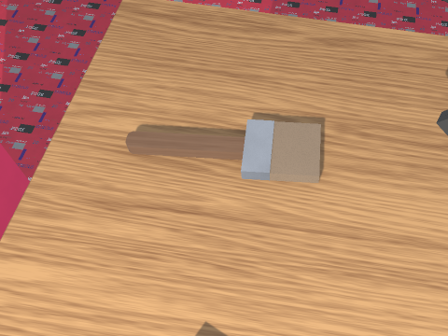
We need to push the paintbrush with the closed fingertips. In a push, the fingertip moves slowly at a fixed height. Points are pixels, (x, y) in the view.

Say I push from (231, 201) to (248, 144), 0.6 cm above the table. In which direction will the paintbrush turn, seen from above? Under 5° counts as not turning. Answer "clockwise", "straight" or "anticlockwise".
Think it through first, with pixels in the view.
In the view, it goes mostly up.
The center of mass is at (248, 148).
The push's line passes through the center of mass.
Pushing up, through the center of mass, slides it with almost no turn.
Answer: straight
